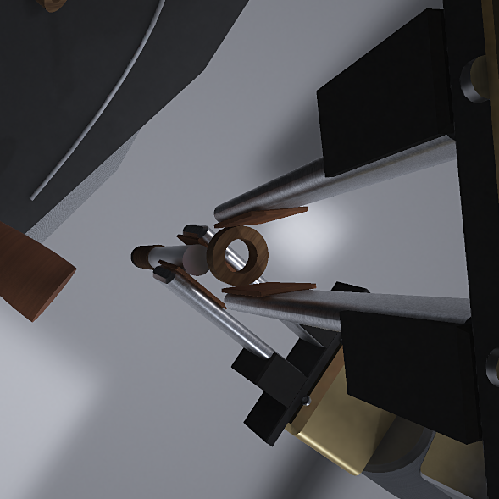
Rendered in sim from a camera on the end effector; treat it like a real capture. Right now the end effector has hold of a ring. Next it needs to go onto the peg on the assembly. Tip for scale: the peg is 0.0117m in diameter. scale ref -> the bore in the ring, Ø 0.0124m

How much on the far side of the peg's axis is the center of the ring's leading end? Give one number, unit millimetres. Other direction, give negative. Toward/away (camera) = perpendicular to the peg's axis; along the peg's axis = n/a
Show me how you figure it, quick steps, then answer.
Leading end at (233, 255), peg at (197, 260)
Gap along the axis ≈ 4.9 mm
Pushed straight on, it lands at (227, 255)
Its miss has a component of 30.0 px away from the camera
Scale that way ≈ 2.52 px/mm
Offset = 30.0 / 2.52 = 11.9 mm
Answer: 11.9
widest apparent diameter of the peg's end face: 32 px
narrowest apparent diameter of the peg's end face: 30 px
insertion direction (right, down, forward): [-0.25, -0.07, 0.96]
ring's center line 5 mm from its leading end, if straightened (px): (239, 255)
